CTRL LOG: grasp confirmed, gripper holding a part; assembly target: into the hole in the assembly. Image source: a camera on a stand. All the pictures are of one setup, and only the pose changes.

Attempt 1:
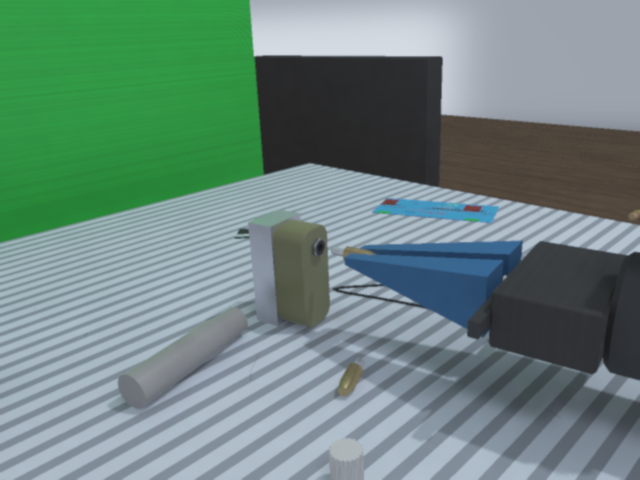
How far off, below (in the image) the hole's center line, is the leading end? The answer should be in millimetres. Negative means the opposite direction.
0.0
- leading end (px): [332, 250]
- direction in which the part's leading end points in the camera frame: [-0.83, -0.17, 0.54]

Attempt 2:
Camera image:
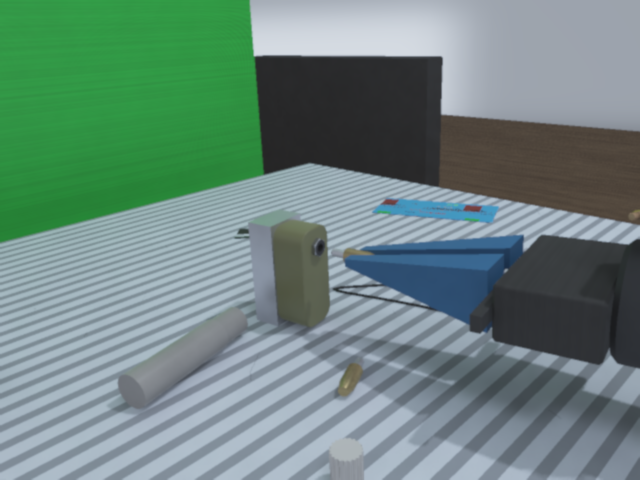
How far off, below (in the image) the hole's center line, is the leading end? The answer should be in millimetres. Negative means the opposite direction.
1.0
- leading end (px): [332, 252]
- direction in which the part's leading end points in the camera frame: [-0.83, -0.17, 0.54]

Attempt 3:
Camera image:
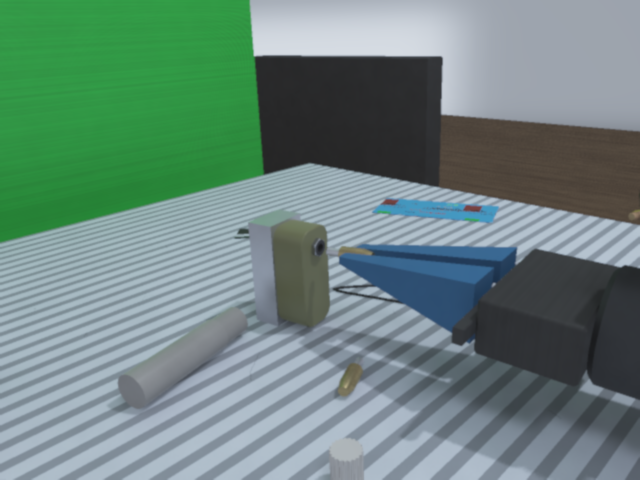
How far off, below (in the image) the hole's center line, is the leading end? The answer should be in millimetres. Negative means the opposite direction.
1.3
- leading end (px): [327, 251]
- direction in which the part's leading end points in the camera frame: [-0.86, -0.11, 0.51]

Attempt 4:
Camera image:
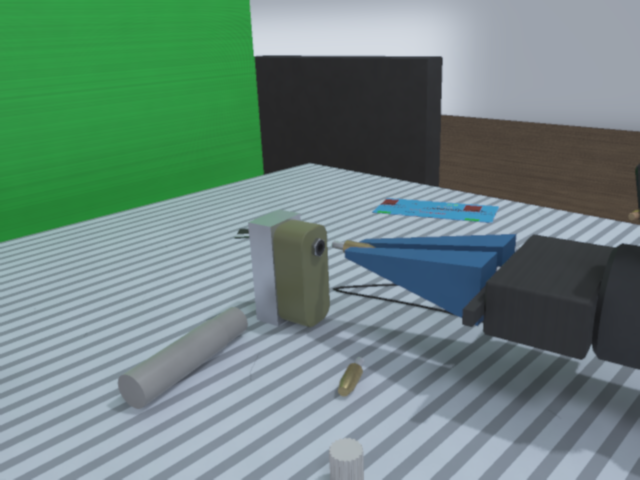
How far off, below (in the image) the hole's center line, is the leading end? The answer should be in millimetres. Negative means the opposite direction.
-4.1
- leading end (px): [333, 244]
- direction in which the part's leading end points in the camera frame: [-0.83, -0.17, 0.54]

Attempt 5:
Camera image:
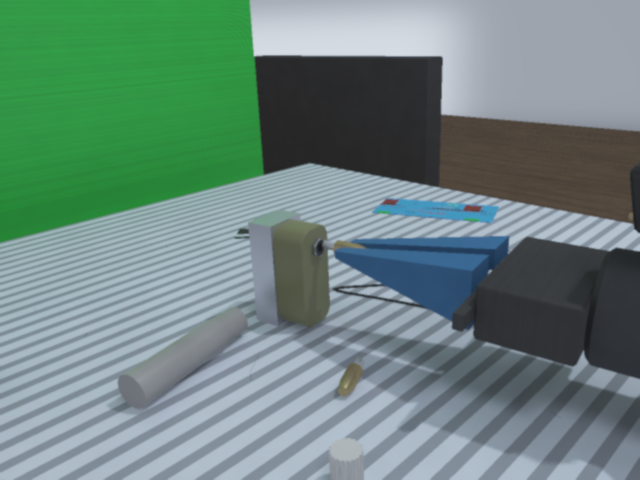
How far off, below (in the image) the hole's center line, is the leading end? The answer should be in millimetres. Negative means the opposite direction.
-2.8
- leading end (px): [323, 244]
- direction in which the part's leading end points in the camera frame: [-0.81, -0.17, 0.56]

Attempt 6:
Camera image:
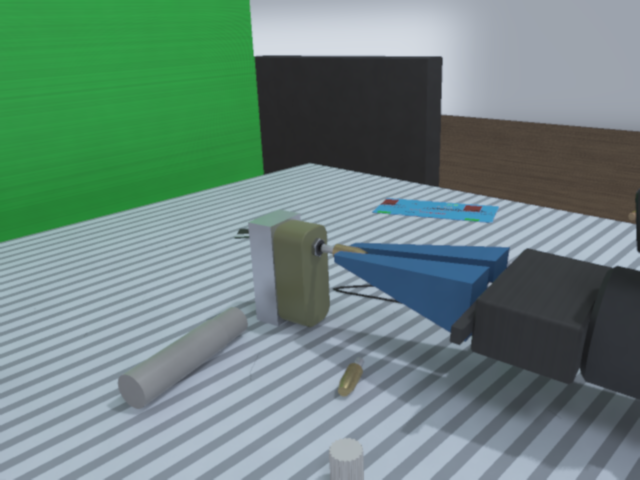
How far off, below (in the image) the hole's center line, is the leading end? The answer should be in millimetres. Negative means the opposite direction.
-0.2
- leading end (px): [322, 247]
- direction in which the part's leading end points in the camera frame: [-0.83, -0.16, 0.54]

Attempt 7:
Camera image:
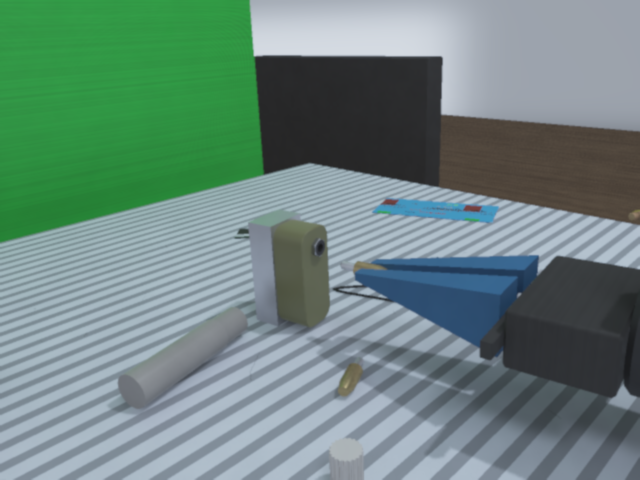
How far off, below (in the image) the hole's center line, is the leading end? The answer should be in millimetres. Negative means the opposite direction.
7.8
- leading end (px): [342, 264]
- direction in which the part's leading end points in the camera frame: [-0.85, -0.18, 0.50]

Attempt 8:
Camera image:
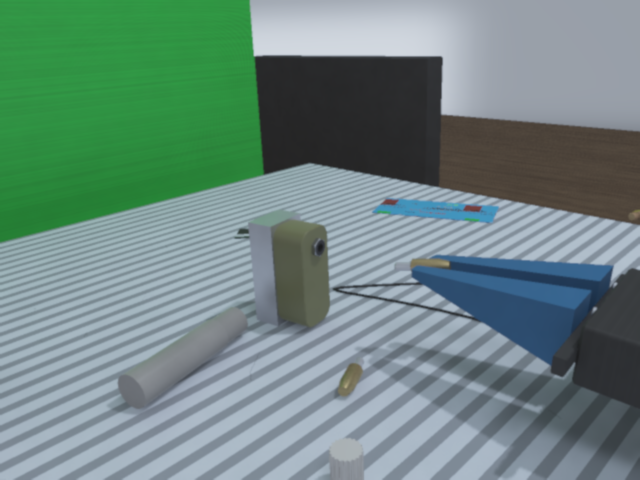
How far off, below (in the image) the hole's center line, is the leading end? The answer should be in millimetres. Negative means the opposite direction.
1.6
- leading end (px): [395, 266]
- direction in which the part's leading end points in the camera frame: [-0.92, 0.02, 0.38]
